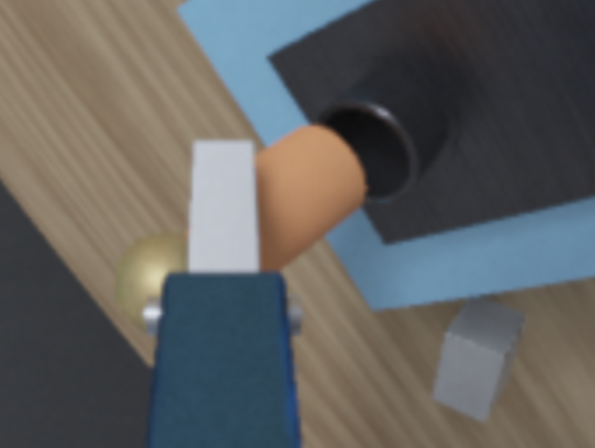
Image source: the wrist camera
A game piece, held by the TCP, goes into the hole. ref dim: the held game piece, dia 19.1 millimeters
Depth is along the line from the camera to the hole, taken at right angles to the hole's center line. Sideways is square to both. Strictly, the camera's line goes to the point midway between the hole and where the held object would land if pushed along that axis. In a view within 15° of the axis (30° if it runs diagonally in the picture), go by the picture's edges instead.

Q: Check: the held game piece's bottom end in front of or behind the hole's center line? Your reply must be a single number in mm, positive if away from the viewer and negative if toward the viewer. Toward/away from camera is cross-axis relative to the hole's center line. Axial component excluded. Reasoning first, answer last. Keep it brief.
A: Leading end at (326, 170), hole at (363, 154)
Gap along the axis ≈ 5.0 mm
Pushed straight in, it lands at (339, 156)
Its miss has a component of 18.7 px away from the viewer
Scale that way ≈ 3.69 px/mm
Offset = 18.7 / 3.69 = 5.1 mm
Answer: 5.1
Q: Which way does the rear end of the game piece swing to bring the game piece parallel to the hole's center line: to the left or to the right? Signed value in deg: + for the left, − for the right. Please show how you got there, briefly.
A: Leading end at (326, 170)
30 mm back along its center line: (211, 252)
If it were straight, that would be at (231, 265)
The difference has a component of 23.8 px to the left
At about 6.01 px/mm, that's 23.8 / 6.01 = 4.0 mm
Its rear end leans asin(4.0 / 30) = 8° that way, so its leading end points to the right
Answer: -8
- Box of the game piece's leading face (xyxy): [290, 126, 364, 211]
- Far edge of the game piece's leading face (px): (306, 191)
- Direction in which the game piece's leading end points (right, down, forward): [0.71, -0.47, 0.52]
